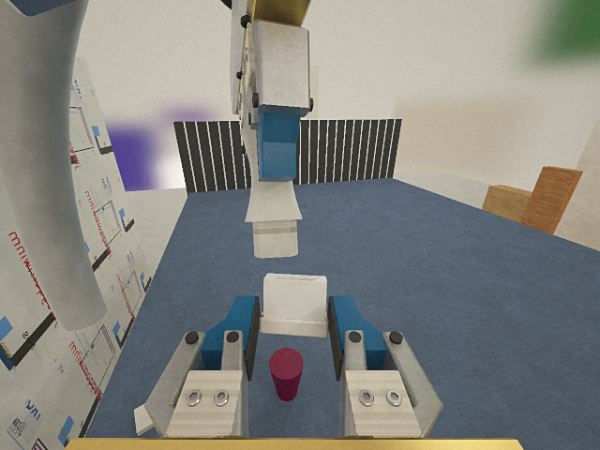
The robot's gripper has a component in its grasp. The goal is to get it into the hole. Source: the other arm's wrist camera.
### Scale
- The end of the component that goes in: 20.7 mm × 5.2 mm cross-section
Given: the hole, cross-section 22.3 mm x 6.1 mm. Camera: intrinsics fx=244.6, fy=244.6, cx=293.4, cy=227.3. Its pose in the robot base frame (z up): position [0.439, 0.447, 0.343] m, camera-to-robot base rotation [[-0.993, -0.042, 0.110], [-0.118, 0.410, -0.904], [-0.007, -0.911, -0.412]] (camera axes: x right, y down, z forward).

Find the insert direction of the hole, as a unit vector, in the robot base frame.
[0.00, 0.36, -0.93]
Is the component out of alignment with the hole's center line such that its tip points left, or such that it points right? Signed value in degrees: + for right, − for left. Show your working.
Tip at (276, 256)
30 mm back along its center line: (272, 191)
If it were straight, that would be at (278, 191)
The difference has a component of 5.7 px left
At about 2.19 px/mm, that's 5.7 / 2.19 = 2.6 mm
Its rear end leans asin(2.6 / 30) = 5° that way, so its tip points right
=> +5
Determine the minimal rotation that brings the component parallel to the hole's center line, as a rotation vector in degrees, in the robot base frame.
[-1, -5, -2]
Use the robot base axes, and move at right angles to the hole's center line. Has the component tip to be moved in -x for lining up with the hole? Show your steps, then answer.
Move right ≈ 9.6 mm, along [-0.99, -0.13, -0.05]
Move away from the camera ≈ 1.4 mm, along [0.14, -0.92, -0.36]
x: 9.6 × -0.99 + 1.4 × 0.14 = -9.3 mm
=> yes
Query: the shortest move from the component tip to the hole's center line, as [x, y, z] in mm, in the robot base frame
[-9.3, -2.5, -1.0]
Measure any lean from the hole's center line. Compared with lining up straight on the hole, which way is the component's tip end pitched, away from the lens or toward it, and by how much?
Toward the lens, 2°
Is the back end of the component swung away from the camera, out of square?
Yes
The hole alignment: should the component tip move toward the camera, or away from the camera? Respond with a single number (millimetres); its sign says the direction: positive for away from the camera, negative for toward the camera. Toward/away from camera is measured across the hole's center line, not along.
+1.4
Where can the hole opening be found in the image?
(295, 277)
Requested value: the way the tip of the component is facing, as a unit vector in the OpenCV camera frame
[0.05, 1.00, 0.02]
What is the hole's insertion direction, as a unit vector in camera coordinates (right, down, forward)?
[-0.04, 1.00, 0.06]
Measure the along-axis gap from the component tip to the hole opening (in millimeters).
9.9 mm
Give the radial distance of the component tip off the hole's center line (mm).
9.7 mm
